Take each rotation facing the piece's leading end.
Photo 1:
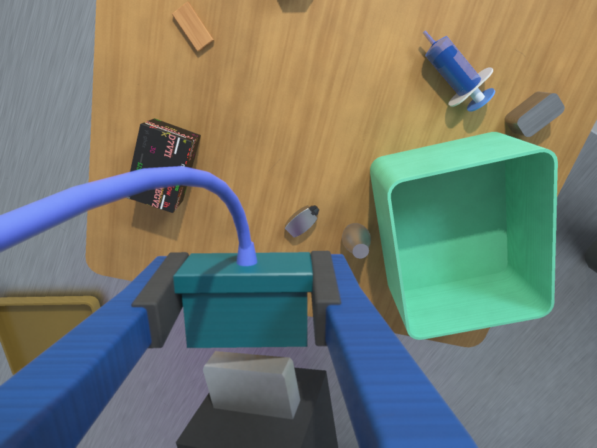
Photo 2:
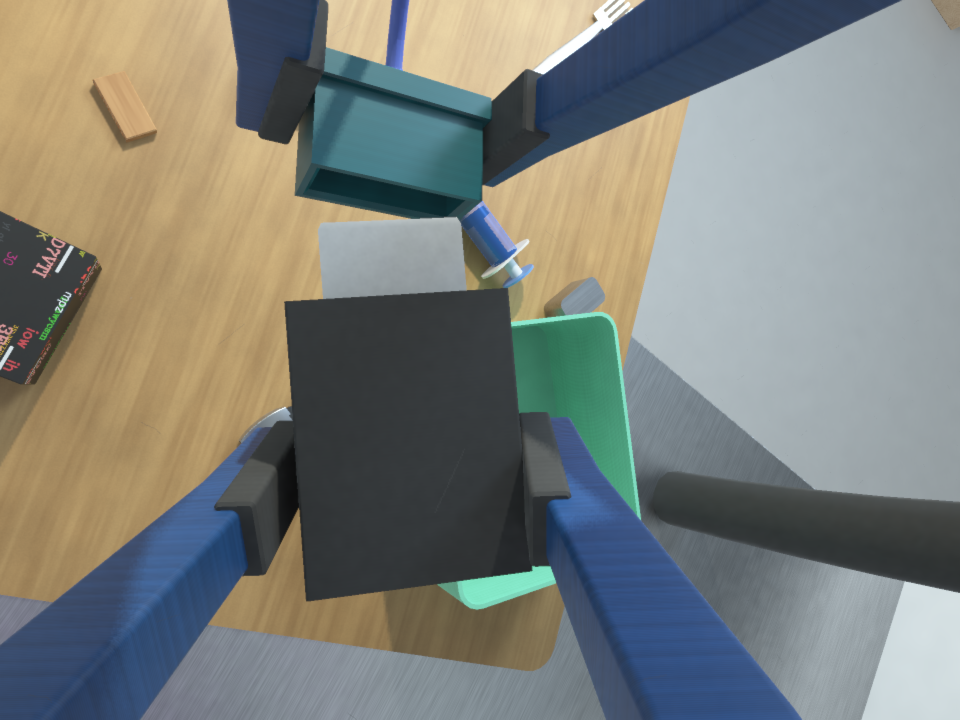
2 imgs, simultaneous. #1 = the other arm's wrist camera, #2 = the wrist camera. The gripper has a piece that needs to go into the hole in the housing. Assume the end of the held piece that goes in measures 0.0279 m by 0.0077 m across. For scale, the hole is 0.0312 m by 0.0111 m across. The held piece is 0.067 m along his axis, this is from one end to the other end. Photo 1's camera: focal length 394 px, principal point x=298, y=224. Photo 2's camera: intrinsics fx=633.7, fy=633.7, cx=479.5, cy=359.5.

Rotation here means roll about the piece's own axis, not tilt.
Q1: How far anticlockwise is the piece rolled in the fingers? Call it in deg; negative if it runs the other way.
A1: 9

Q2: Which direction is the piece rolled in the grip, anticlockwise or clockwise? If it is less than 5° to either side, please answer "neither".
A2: Anticlockwise
